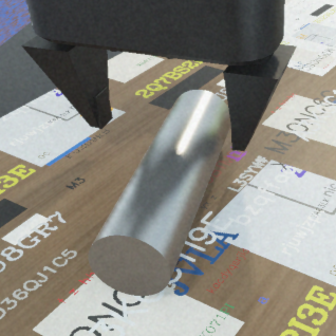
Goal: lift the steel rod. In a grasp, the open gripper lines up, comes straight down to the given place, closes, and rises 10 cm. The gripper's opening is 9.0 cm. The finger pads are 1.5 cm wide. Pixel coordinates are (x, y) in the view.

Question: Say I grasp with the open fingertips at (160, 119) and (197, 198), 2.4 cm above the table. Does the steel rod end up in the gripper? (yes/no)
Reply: no
